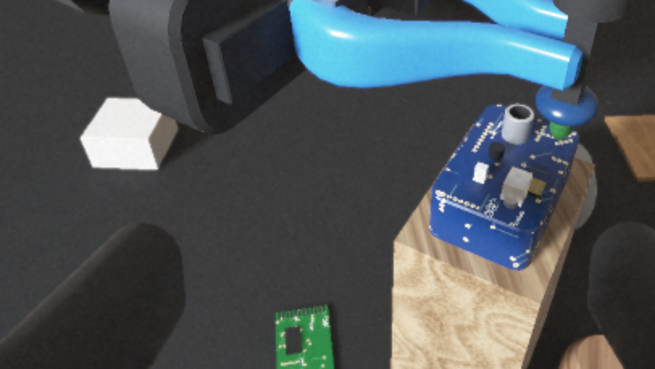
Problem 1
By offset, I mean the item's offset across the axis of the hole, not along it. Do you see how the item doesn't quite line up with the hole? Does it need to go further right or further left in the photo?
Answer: It needs to go further left.
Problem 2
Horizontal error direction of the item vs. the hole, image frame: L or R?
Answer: R
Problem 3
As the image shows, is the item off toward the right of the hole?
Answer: Yes
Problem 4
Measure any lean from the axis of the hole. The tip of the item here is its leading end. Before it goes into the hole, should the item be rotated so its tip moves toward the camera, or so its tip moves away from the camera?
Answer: It should be rotated so its tip moves toward the camera.
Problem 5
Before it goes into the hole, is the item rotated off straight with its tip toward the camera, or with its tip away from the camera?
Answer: It's rotated with its tip away from the camera.
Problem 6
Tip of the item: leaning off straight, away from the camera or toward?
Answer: Away
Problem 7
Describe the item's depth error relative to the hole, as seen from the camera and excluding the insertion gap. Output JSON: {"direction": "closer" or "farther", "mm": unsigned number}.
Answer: {"direction": "closer", "mm": 12.4}
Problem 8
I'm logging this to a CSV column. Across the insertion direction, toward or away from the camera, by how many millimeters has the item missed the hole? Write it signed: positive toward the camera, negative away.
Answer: 12.4
